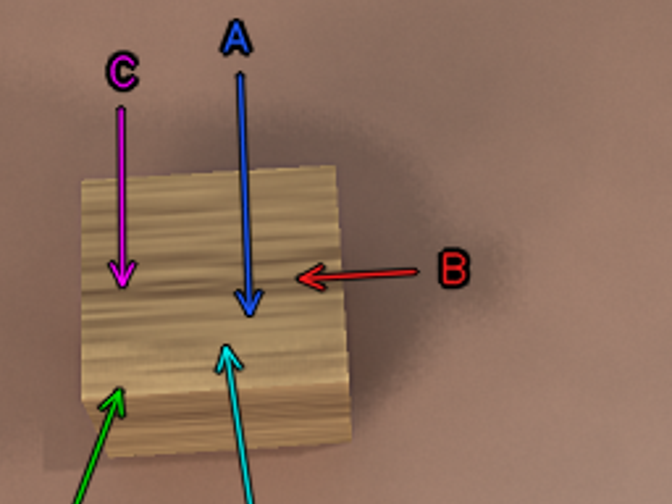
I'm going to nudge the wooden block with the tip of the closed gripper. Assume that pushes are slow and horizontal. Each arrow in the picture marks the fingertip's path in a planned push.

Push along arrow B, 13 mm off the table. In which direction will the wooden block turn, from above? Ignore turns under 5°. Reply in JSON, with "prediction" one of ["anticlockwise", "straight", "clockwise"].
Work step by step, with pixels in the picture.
The push goes from (415, 271) to (301, 278).
In the picture, it goes mostly left.
The center of mass is at (219, 314). Projected to the push's height, it's at (222, 325).
The push's line passes above the center of mass.
Pushing left, above the center of mass, turns it counterclockwise.
Answer: {"prediction": "anticlockwise"}
